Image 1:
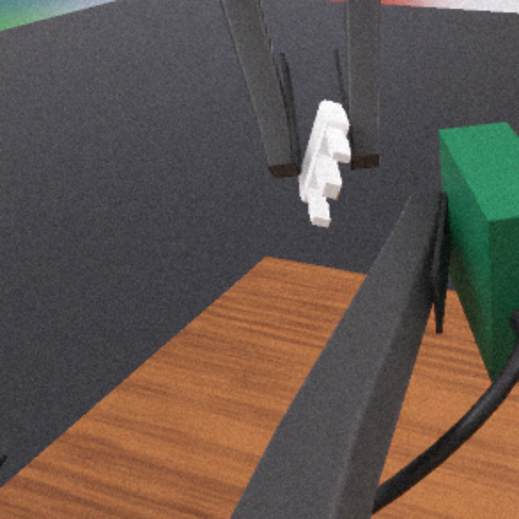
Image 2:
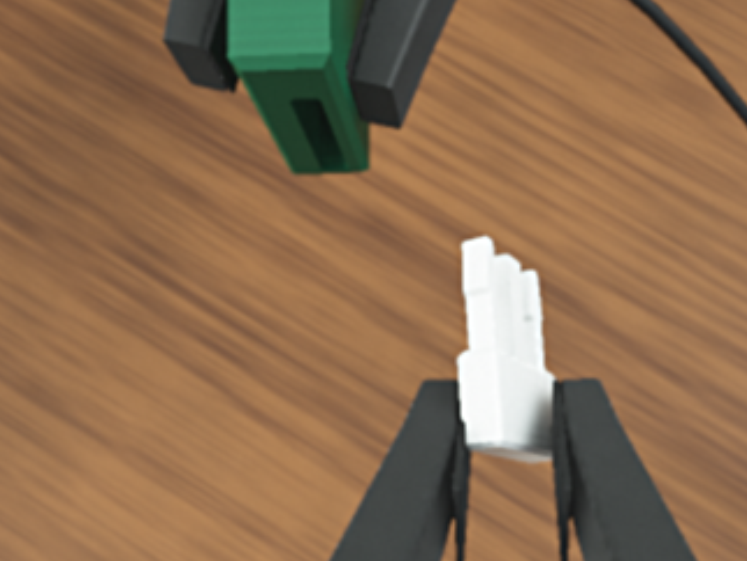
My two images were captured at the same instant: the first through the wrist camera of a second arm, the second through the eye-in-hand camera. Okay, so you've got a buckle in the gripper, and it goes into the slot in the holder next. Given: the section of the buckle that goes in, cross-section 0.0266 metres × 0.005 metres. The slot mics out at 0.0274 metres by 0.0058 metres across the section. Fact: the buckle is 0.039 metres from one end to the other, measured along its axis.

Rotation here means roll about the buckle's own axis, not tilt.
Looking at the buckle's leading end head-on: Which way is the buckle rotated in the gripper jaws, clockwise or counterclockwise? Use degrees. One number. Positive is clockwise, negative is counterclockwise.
24
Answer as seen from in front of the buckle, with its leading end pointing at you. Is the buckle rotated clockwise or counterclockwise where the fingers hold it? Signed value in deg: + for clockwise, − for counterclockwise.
24
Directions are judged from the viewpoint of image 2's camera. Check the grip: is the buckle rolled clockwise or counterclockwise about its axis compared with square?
counterclockwise
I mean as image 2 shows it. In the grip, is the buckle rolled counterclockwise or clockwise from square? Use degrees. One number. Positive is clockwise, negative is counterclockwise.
-24
